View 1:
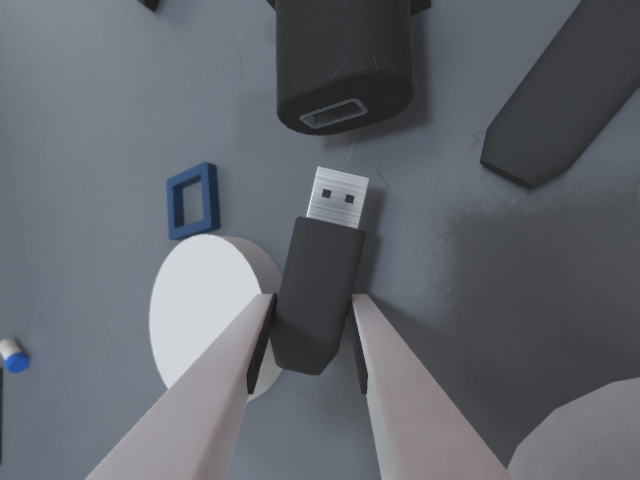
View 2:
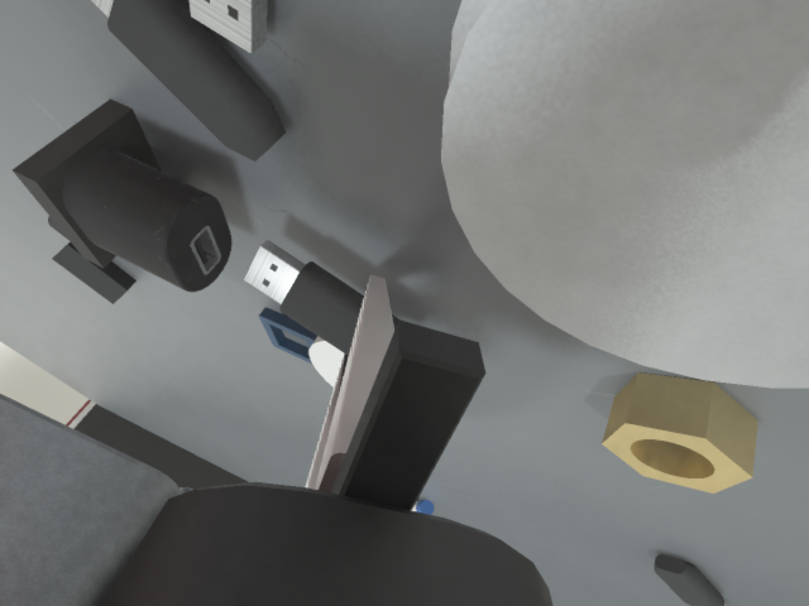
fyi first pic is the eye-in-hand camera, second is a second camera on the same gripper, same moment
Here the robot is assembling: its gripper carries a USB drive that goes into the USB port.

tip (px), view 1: [343, 173]
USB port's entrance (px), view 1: [332, 114]
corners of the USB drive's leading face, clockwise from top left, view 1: [317, 165], [370, 177], [367, 180], [318, 169]
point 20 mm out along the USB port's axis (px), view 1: [335, 202]
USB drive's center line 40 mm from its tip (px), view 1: [304, 339]
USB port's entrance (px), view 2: [206, 251]
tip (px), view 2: [255, 259]
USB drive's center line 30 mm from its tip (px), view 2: [352, 323]
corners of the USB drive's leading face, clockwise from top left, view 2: [259, 244], [268, 239], [251, 273], [242, 279]
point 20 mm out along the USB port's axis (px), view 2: [271, 282]
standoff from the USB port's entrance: 12.4 mm
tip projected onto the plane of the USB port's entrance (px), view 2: [215, 240]
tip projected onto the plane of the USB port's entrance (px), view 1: [341, 121]

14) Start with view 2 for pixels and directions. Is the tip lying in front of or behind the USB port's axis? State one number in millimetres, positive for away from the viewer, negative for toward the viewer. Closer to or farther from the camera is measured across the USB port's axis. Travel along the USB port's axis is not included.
1.4

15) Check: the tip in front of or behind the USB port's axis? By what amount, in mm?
behind, 1.4 mm

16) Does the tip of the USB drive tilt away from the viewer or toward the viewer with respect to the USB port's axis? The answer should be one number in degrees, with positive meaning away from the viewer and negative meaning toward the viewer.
-14

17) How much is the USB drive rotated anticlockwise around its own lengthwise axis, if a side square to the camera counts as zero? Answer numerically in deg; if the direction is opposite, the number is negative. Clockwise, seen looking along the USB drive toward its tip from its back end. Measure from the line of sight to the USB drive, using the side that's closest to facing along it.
35

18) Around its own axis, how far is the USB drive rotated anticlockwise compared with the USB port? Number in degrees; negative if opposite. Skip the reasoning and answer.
-31

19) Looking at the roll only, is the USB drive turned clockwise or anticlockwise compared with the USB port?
clockwise

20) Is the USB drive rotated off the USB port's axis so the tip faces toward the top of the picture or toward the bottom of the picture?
up

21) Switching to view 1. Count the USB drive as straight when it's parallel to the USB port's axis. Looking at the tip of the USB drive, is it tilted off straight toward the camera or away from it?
Toward

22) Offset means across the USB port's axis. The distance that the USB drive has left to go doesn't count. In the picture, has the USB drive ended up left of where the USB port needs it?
No

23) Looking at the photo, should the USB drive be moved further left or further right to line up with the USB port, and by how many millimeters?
Further left, 2.0 mm

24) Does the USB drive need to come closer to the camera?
Yes.

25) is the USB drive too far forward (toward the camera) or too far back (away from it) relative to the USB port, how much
too far back, 3.2 mm
